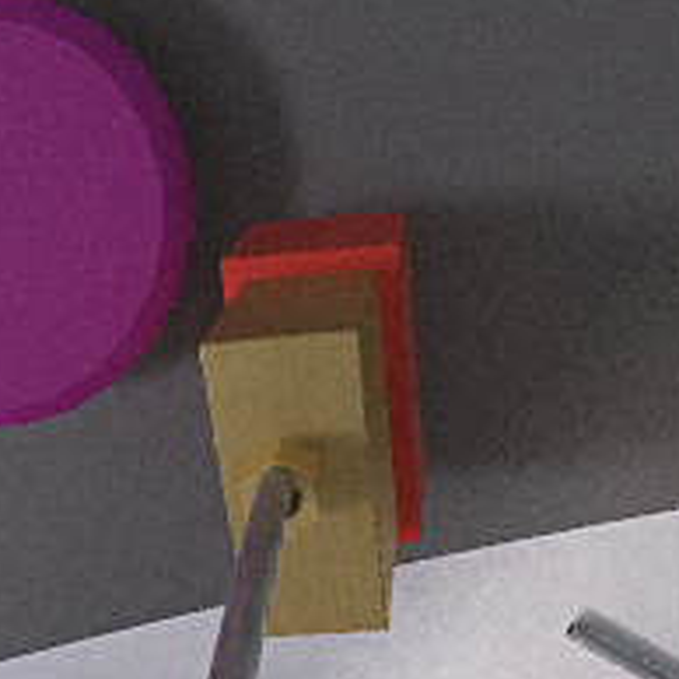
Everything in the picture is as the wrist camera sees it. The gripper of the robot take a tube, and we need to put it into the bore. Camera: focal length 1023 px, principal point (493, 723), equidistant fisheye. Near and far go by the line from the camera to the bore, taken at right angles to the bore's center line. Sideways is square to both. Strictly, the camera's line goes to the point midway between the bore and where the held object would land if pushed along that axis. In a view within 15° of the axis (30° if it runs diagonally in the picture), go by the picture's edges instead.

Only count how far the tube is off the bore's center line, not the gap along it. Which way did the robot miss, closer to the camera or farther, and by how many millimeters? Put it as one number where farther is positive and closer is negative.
-4.0 mm
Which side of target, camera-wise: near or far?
Near.
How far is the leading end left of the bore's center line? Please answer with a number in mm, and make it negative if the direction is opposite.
1.9
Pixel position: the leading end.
(275, 486)
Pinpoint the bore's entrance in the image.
(280, 502)
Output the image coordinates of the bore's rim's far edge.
(274, 520)
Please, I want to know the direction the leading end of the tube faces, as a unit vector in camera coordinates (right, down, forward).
[-0.08, -0.63, 0.77]
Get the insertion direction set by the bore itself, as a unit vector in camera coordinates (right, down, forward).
[-0.04, -0.63, 0.77]
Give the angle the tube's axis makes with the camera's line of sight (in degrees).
27 degrees
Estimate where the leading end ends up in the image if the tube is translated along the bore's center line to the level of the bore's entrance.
(276, 482)
